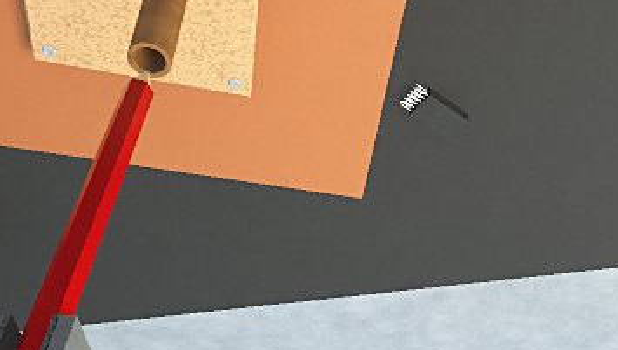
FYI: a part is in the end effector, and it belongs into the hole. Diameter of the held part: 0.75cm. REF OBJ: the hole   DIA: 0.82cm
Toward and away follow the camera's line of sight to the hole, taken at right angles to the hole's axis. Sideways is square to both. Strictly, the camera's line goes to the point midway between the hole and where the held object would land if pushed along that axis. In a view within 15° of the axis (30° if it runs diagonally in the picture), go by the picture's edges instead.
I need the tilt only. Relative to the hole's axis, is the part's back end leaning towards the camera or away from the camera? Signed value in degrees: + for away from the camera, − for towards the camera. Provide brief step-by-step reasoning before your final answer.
If it were straight, the part would be seen about 39° from end-on
It's seen about 33° from end-on
Its back end leans 39 - 33 = 6° towards the camera, so its leading end points away from the camera
So: -6

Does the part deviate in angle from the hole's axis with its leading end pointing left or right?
Right
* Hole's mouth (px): (149, 60)
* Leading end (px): (146, 72)
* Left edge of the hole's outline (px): (133, 55)
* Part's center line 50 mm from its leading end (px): (102, 184)
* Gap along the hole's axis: 5.0 mm
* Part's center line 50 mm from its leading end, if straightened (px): (111, 205)
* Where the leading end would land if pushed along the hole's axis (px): (149, 60)
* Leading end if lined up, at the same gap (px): (146, 72)
